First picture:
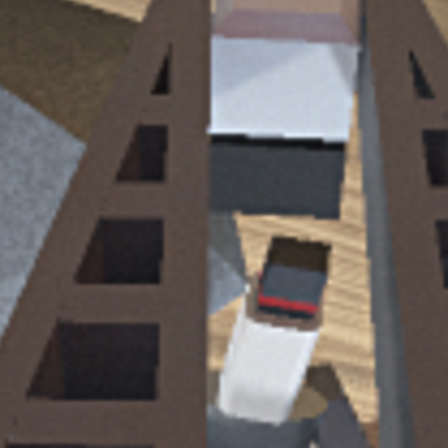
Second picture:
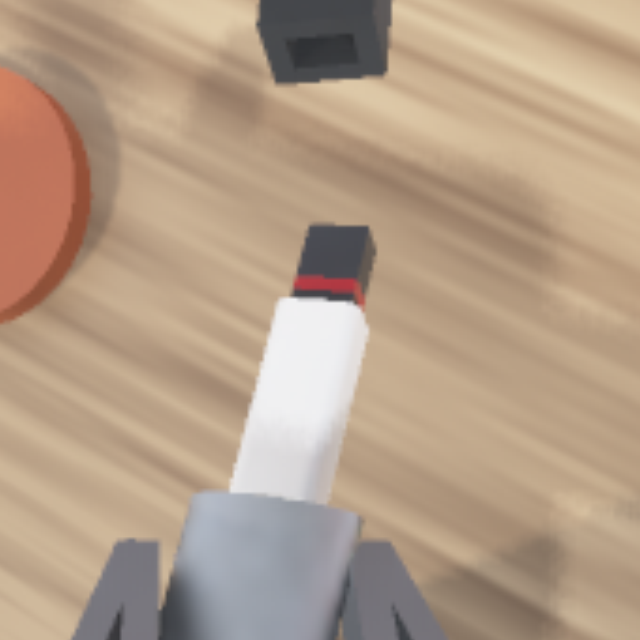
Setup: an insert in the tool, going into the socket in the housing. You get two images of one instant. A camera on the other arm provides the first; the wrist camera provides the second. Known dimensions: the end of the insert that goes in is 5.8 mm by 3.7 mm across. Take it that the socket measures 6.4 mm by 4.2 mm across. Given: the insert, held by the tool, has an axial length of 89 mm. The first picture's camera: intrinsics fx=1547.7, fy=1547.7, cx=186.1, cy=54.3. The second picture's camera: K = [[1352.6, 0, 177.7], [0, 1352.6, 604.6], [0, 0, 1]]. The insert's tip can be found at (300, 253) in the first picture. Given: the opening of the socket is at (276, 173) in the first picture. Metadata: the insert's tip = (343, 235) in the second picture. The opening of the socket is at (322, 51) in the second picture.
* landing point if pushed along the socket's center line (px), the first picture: (310, 142)
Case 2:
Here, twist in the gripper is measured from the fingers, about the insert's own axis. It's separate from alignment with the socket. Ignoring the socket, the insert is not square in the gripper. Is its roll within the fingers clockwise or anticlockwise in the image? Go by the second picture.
Anticlockwise
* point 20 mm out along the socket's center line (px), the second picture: (304, 240)
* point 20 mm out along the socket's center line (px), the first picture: (269, 297)
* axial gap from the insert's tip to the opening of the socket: 17.6 mm
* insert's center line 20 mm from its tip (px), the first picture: (266, 359)
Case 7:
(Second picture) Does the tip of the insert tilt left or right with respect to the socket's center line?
right
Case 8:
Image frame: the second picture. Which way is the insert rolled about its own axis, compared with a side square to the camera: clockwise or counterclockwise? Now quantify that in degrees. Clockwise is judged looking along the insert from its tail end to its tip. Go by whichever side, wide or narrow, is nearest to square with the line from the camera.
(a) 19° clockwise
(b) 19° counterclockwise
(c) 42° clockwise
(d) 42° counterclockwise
b
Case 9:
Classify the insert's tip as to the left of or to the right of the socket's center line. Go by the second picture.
right
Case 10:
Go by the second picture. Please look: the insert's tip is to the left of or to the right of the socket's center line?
right
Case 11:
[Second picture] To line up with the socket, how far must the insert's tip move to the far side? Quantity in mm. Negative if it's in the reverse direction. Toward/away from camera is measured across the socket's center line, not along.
-2.8
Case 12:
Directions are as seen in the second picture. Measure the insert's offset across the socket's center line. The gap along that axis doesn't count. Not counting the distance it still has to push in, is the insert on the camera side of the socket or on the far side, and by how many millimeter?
On the far side, 2.8 mm.
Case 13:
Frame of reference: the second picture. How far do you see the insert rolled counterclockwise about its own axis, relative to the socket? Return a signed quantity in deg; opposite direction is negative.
2
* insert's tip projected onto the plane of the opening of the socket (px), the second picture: (357, 72)
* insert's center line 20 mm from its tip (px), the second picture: (294, 431)
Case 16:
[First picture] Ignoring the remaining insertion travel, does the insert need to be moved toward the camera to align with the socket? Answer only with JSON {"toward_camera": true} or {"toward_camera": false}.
{"toward_camera": true}
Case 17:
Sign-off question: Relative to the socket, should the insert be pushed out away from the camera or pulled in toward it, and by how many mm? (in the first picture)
In toward the camera, 3.6 mm
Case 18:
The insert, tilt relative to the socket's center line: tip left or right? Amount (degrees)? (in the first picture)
8° right
